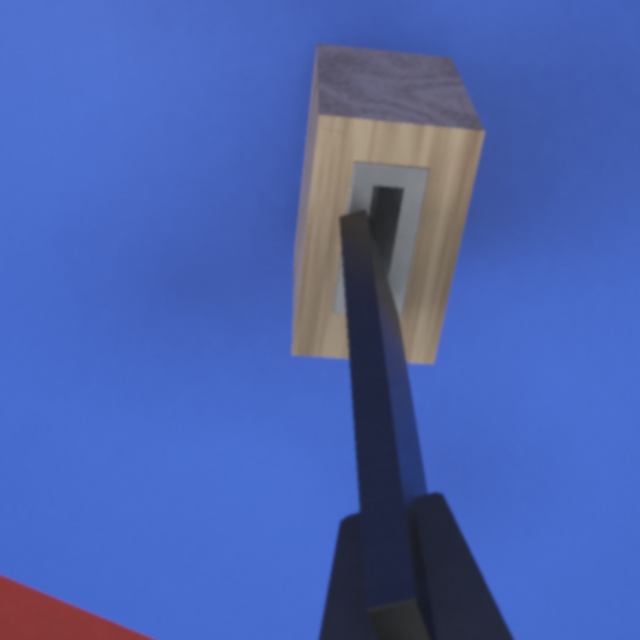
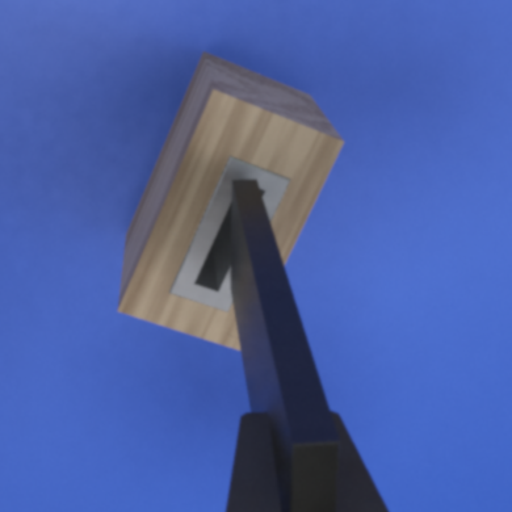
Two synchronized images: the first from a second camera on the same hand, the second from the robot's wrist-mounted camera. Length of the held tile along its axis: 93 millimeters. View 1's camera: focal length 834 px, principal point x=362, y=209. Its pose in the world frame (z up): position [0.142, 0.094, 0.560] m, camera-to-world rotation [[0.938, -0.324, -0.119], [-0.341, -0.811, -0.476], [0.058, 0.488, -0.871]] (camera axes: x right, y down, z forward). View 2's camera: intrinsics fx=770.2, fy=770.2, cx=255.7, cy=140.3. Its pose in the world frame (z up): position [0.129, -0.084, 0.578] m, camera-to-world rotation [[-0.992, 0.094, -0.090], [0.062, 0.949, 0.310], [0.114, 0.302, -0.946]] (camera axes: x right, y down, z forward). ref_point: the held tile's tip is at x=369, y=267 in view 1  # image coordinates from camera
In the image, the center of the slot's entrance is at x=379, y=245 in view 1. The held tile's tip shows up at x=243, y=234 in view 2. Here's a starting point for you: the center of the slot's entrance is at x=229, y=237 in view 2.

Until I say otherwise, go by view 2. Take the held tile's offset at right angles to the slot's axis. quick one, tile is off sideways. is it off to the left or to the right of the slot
to the right
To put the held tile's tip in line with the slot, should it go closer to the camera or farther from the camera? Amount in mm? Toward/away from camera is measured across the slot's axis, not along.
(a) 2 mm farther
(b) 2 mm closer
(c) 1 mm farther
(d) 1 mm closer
a
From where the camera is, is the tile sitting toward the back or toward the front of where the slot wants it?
front
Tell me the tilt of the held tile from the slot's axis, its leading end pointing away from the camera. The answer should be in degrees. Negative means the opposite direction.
0
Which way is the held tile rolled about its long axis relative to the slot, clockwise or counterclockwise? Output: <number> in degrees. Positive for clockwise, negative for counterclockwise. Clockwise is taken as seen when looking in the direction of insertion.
-23
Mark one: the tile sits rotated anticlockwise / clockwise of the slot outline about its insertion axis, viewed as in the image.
anticlockwise
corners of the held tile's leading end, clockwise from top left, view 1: x=338, y=215, x=366, y=208, x=398, y=314, x=373, y=321
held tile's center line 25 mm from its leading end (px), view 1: x=378, y=337
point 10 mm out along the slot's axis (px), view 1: x=382, y=270
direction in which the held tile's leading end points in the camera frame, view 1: [-0.06, -0.48, 0.87]
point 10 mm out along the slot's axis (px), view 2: x=232, y=255
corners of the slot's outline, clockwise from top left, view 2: x=240, y=181, x=265, y=190, x=218, y=292, x=193, y=283
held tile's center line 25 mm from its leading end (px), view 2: x=254, y=284
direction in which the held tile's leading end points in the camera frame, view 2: [-0.11, -0.31, 0.95]
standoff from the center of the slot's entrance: 4 mm
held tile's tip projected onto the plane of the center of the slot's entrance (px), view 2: x=241, y=228
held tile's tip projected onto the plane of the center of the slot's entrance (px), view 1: x=368, y=257
